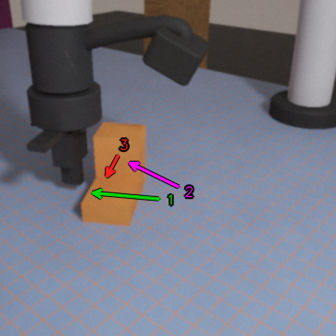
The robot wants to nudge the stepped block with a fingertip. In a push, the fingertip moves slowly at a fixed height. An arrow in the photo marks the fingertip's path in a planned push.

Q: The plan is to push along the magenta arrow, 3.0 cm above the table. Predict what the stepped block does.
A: It slides, and turns counterclockwise by about 20° (seen from above).
